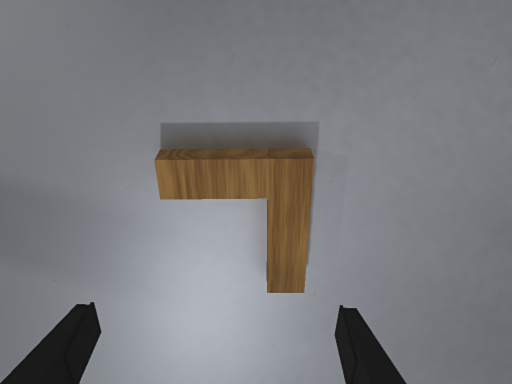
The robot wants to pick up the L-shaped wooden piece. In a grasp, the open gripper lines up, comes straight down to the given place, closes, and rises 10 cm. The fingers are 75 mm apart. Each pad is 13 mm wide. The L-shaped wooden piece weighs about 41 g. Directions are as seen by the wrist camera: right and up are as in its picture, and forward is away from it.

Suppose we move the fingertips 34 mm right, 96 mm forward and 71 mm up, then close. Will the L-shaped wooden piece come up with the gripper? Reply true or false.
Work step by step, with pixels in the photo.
Open fingertips: (229, 135) and (361, 137)
Their height above the table: 8 mm
Way in: clear.
Between the pads: nothing. They close 4 mm to the side of it.
Answer: false
